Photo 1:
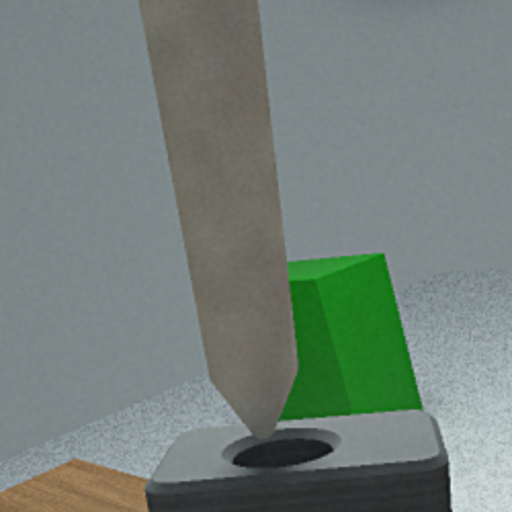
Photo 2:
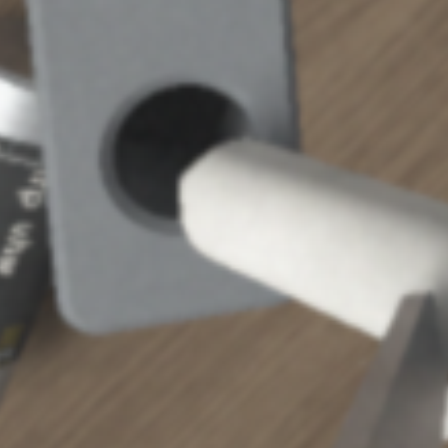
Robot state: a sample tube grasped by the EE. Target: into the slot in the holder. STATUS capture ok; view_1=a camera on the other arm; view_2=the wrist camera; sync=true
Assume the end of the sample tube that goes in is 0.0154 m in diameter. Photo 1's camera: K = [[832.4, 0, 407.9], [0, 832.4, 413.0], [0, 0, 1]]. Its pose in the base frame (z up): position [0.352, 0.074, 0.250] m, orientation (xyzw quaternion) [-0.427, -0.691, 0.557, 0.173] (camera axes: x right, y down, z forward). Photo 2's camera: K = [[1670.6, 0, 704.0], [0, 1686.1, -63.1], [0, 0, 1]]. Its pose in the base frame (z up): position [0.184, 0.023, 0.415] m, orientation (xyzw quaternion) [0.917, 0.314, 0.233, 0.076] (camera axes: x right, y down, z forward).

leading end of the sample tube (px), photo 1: (263,432)
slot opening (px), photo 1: (282,446)
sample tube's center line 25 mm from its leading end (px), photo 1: (245,313)
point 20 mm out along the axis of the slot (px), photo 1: (268,340)
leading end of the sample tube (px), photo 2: (195,182)
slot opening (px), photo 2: (186,155)
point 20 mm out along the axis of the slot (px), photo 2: (197,195)
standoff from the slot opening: 3.2 mm
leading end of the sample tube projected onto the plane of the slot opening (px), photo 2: (193,176)
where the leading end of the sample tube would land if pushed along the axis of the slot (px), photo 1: (265,449)

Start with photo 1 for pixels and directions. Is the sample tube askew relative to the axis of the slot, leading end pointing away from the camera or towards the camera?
away

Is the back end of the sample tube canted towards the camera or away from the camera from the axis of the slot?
towards

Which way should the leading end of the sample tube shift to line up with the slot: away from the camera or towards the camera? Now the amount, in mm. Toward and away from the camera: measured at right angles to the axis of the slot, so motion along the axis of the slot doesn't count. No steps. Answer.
0.2 mm away
